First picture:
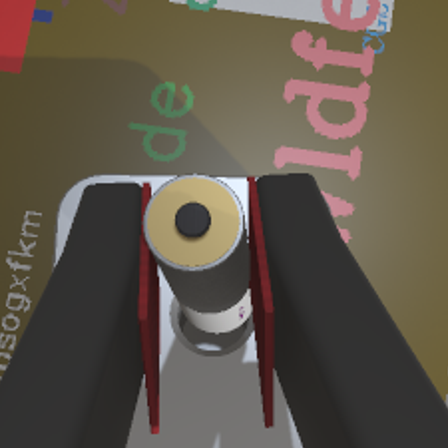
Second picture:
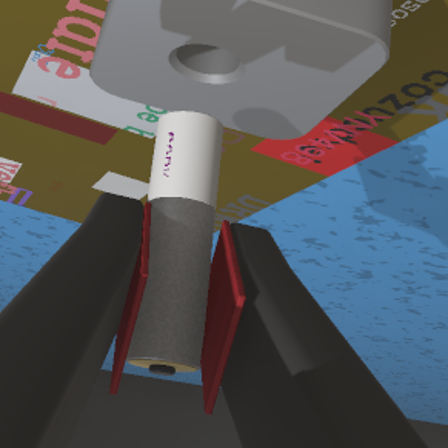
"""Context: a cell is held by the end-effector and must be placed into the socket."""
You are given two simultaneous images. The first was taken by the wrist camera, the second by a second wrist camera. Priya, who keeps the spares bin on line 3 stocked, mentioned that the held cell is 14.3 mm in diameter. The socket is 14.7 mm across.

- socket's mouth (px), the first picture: (213, 313)
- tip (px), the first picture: (217, 296)
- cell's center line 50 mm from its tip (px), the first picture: (193, 221)
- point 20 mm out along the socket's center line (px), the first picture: (212, 291)
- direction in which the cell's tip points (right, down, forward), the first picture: [0.07, 0.23, 0.97]
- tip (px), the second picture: (191, 124)
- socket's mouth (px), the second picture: (206, 64)
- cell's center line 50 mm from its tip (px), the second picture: (162, 366)
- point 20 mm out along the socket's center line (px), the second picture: (191, 144)
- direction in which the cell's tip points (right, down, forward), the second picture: [0.11, -0.88, 0.46]
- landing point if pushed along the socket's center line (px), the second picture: (202, 64)
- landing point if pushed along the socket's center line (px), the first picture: (217, 312)
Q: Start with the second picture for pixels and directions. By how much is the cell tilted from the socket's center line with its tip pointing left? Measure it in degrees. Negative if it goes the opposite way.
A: 4
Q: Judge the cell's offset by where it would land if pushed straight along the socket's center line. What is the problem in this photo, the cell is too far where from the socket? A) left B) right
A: A
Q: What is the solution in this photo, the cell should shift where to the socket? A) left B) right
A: B
